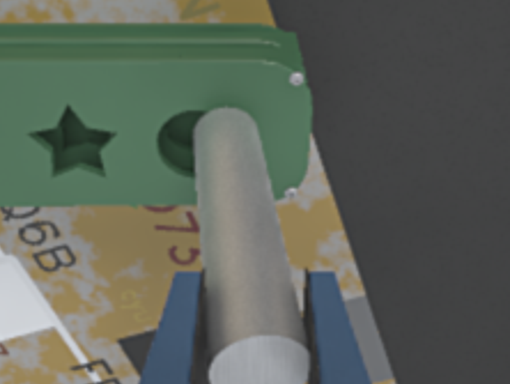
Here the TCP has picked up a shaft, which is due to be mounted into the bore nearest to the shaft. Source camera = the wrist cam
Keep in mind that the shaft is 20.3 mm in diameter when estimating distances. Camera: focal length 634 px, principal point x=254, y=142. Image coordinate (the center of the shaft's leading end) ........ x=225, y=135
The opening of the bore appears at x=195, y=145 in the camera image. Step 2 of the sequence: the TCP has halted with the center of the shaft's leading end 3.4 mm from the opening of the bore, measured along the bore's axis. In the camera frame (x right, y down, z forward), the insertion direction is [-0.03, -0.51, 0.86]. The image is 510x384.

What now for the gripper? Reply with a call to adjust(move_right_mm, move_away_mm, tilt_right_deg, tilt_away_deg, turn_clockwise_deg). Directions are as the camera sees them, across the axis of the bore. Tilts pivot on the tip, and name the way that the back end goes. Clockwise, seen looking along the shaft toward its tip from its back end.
adjust(-9.3, 6.1, -5, -1, 0)
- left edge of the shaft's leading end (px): x=193, y=135
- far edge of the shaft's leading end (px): x=223, y=162
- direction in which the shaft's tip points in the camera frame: [-0.12, -0.52, 0.84]
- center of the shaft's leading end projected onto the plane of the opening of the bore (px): x=226, y=130
